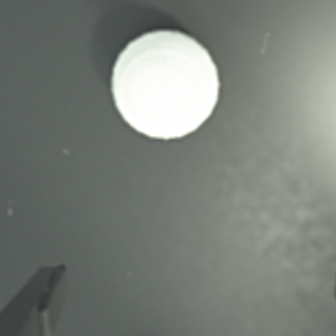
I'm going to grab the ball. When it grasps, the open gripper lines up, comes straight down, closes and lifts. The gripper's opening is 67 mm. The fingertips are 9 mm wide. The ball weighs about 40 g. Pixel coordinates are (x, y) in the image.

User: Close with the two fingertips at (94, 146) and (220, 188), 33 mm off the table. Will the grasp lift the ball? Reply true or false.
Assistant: false
